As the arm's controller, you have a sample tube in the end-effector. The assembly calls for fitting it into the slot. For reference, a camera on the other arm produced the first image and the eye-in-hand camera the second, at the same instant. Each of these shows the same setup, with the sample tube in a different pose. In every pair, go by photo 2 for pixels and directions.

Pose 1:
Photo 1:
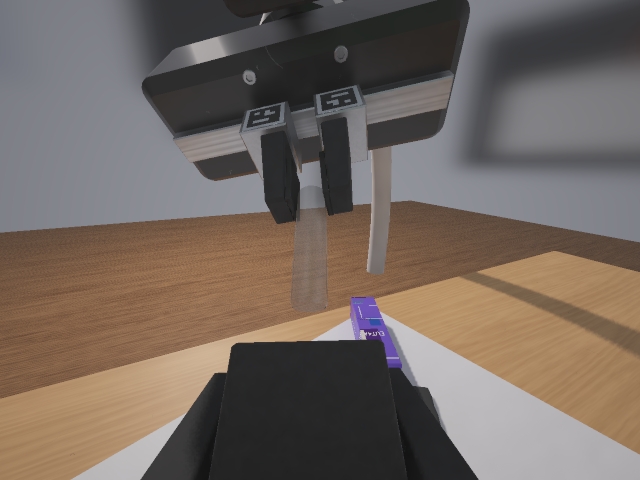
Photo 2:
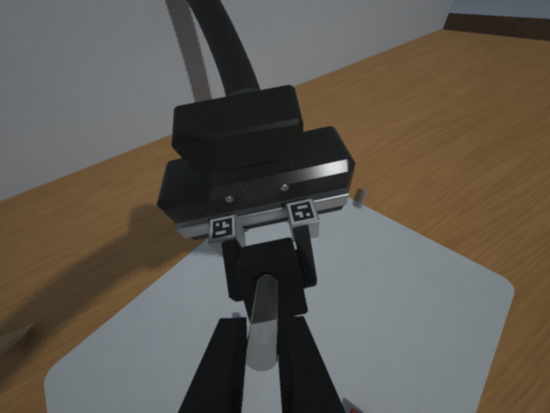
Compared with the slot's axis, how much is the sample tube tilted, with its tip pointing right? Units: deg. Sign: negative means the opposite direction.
2
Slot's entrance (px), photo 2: (265, 284)
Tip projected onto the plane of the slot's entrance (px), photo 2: (267, 272)
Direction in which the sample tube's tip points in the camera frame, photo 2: [0.01, -0.19, 0.98]

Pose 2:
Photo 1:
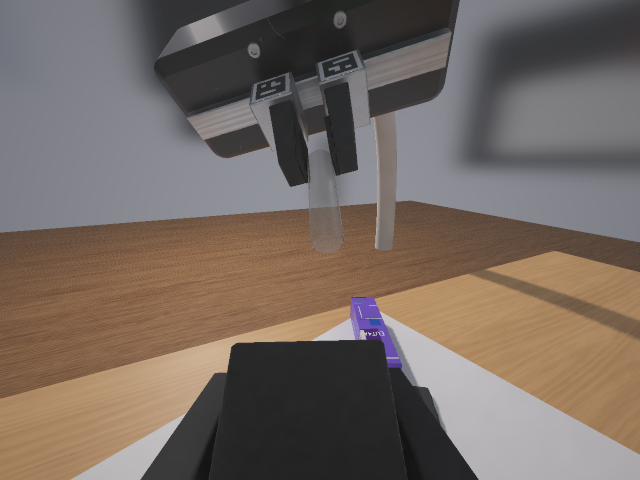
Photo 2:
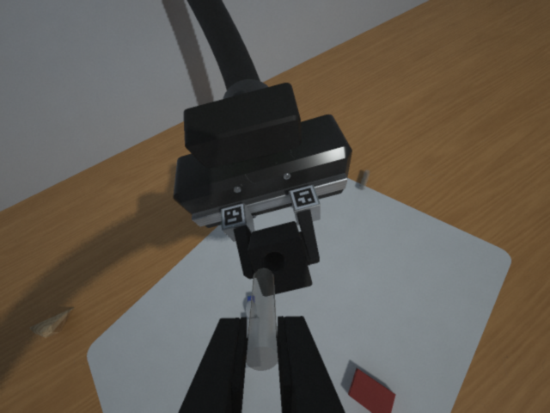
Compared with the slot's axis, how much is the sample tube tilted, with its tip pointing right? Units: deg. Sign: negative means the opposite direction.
-2
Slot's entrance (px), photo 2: (274, 262)
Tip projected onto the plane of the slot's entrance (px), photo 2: (265, 249)
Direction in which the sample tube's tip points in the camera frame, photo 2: [-0.04, -0.30, 0.95]

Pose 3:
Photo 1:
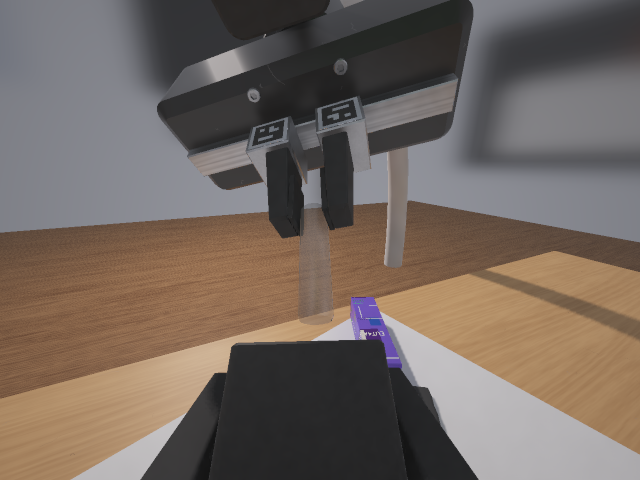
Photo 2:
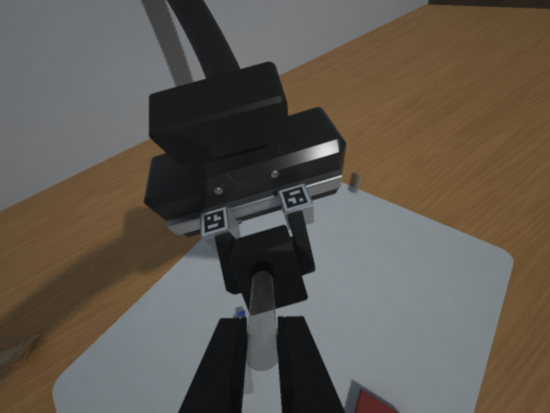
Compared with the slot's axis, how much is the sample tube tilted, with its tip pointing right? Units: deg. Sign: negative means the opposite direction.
0
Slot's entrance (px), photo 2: (262, 274)
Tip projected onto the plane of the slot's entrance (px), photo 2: (262, 270)
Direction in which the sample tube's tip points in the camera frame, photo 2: [-0.06, -0.25, 0.97]

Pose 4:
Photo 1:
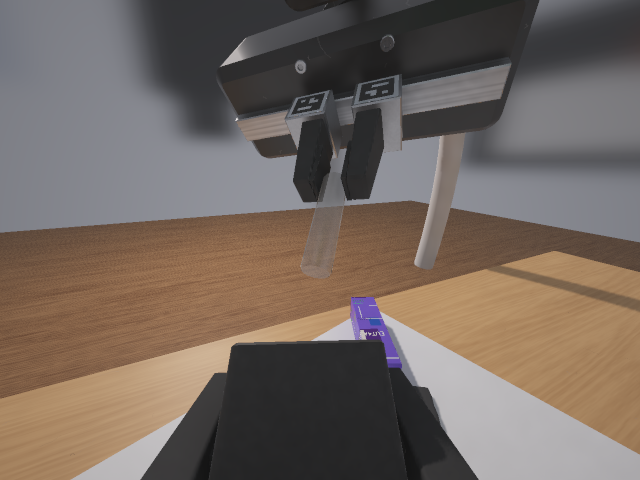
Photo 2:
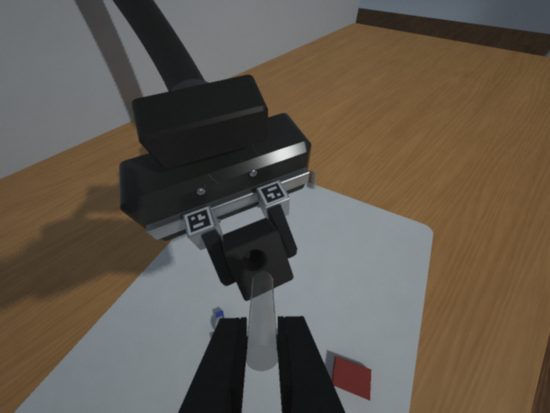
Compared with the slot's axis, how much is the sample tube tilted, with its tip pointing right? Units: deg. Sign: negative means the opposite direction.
13
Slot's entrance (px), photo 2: (254, 261)
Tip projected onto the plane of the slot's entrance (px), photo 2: (254, 258)
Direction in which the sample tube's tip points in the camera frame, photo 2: [-0.06, -0.25, 0.97]
